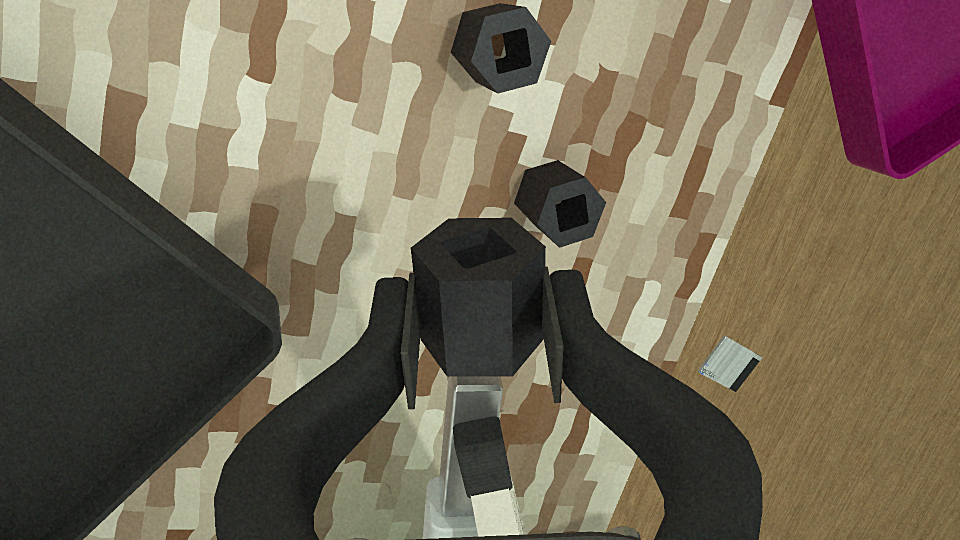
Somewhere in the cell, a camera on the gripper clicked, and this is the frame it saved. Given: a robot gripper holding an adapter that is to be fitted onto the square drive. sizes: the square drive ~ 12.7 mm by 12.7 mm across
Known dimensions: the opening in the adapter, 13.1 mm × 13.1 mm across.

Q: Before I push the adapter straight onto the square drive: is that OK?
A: No. Swing the adapter's back end 7° right and 3° away from the camera, pivoting on its leading end. Twist it 21° clockwise, as seen from its back end. Shift the adapter 2.0 mm away from the camera. Then guide it straight on.
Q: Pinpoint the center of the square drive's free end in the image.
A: (476, 371)
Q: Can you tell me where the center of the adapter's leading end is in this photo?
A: (481, 340)
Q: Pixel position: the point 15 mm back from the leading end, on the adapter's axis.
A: (479, 291)
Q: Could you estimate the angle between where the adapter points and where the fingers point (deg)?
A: 90°
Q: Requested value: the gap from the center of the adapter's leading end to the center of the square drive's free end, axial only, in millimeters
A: 11.5 mm
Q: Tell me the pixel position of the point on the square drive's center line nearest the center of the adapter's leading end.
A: (480, 335)
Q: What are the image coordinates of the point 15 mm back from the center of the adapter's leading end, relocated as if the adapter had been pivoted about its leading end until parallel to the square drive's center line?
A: (487, 290)
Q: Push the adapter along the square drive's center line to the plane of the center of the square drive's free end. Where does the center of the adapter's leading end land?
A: (477, 376)
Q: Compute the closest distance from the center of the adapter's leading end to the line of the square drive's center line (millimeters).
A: 2.0 mm
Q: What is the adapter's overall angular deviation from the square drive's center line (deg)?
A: 8°
